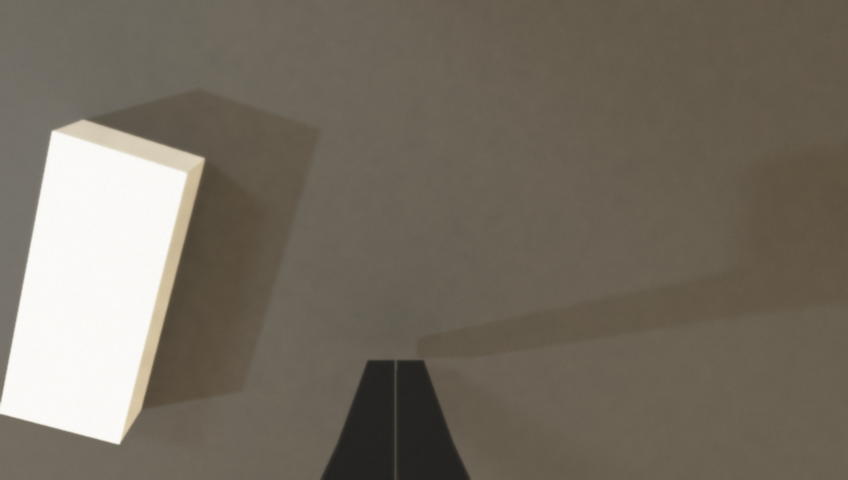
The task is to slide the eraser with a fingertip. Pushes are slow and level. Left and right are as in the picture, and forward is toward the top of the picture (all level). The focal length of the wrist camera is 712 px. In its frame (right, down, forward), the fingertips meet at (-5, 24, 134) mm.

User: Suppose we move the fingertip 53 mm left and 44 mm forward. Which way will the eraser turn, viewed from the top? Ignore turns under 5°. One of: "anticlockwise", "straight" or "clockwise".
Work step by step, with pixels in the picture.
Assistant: The push goes from (395, 368) to (77, 141).
In the picture, it goes mostly left.
The center of mass is at (101, 286).
The push's line passes above the center of mass.
Pushing left, above the center of mass, turns it counterclockwise.
Answer: anticlockwise
